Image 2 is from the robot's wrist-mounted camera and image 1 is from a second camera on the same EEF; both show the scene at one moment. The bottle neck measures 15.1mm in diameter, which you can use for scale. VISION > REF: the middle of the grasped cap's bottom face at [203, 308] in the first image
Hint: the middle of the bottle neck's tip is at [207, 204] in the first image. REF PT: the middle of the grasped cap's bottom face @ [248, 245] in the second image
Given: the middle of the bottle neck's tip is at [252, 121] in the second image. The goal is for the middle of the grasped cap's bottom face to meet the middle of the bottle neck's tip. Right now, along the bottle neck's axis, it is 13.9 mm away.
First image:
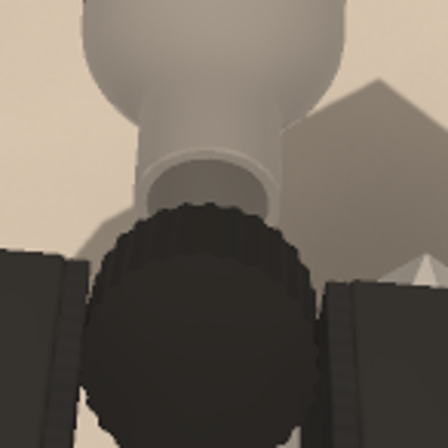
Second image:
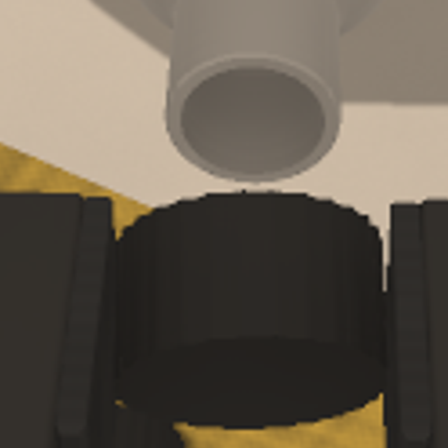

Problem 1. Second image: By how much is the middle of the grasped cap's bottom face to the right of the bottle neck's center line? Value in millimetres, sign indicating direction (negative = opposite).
0.1
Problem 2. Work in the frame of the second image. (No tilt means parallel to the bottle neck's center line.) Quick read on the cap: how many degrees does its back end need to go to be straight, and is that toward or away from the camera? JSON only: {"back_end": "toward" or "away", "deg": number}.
{"back_end": "toward", "deg": 21}
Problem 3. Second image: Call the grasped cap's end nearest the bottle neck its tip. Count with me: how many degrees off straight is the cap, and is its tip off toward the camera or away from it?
21 degrees, toward the camera.
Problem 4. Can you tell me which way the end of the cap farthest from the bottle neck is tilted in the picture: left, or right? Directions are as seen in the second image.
Right
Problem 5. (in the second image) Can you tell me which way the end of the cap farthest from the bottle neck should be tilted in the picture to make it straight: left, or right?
Left
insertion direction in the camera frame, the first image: [0.02, -0.55, 0.84]
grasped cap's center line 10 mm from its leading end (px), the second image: [252, 370]
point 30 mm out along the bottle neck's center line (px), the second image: [241, 413]
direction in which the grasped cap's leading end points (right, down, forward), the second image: [-0.03, -0.81, 0.59]
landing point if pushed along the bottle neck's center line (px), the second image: [253, 122]
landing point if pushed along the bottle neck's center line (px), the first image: [207, 204]
